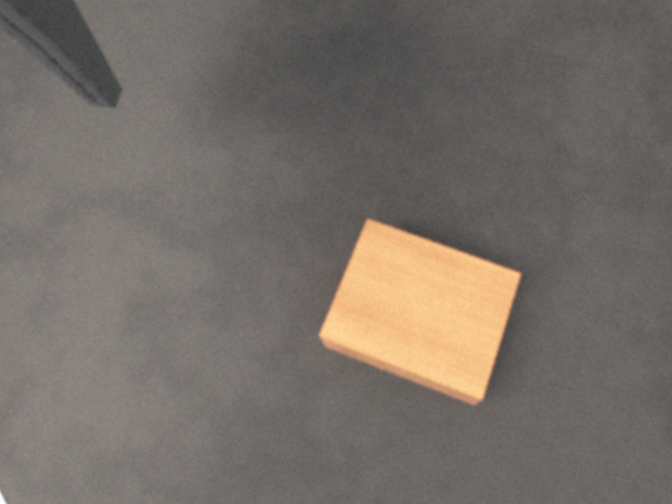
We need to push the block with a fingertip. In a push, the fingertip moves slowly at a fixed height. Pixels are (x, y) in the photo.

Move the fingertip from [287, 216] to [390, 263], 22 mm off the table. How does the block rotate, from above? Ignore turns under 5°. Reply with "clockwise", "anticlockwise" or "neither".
clockwise
